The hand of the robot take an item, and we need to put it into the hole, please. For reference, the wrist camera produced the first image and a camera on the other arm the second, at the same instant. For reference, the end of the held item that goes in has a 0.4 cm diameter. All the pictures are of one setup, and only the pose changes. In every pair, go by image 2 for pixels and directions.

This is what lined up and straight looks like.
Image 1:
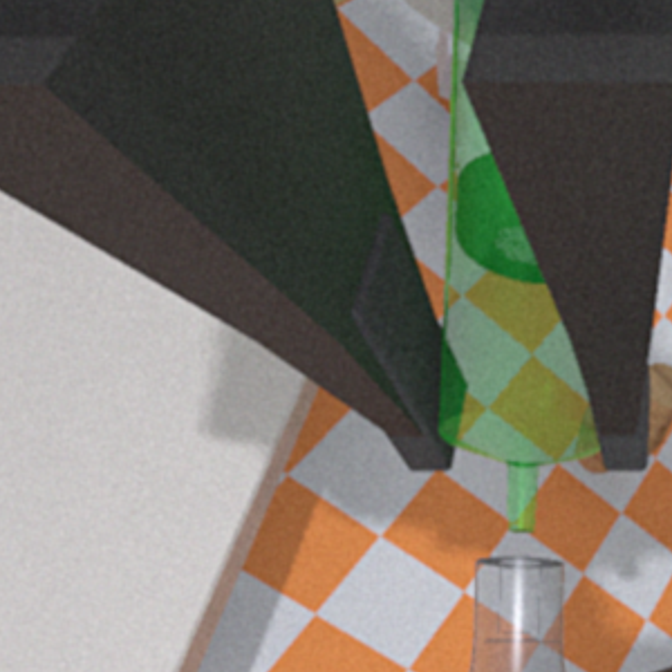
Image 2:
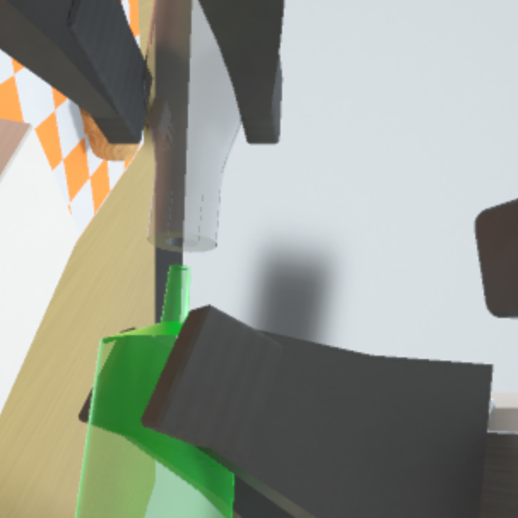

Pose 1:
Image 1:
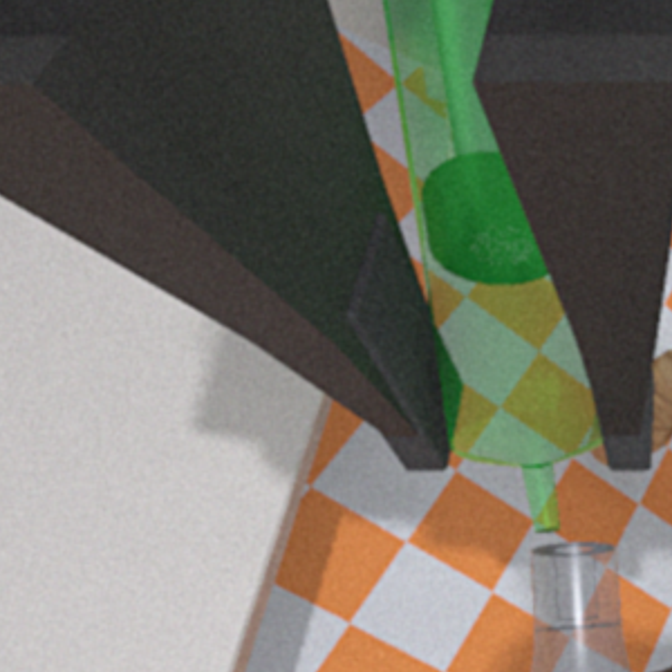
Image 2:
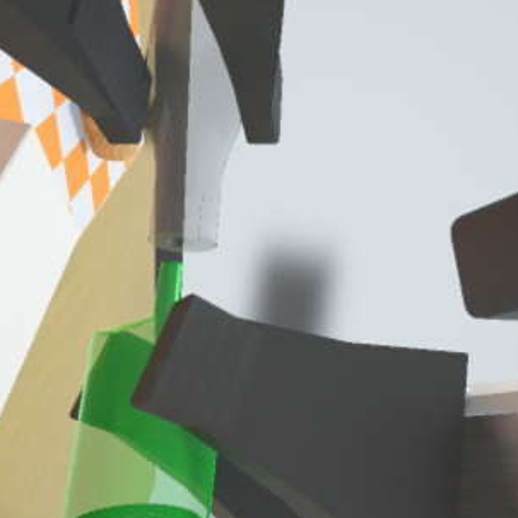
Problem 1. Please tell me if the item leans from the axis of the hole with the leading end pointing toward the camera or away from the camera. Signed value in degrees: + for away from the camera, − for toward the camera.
-6
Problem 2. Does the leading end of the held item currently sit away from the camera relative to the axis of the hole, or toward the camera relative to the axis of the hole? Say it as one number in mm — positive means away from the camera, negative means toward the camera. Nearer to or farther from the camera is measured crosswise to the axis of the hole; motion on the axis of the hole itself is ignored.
+2.9
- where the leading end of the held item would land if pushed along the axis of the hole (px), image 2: (173, 247)

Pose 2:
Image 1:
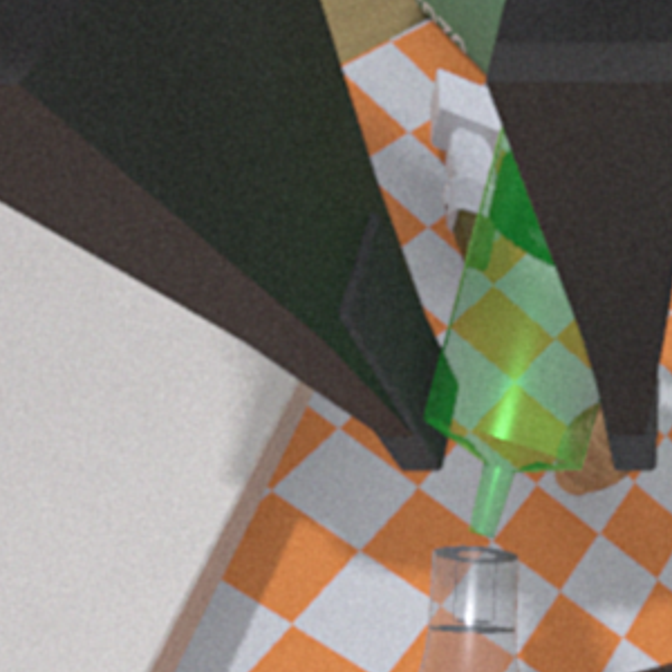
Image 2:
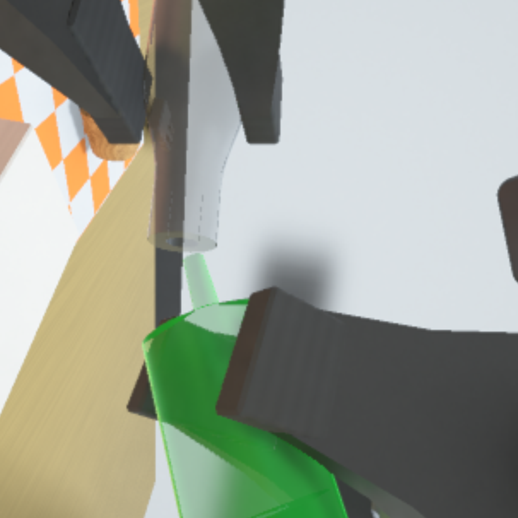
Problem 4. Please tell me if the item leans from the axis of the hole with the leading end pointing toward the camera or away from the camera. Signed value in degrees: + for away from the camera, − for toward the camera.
+11
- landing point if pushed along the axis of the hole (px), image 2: (194, 243)
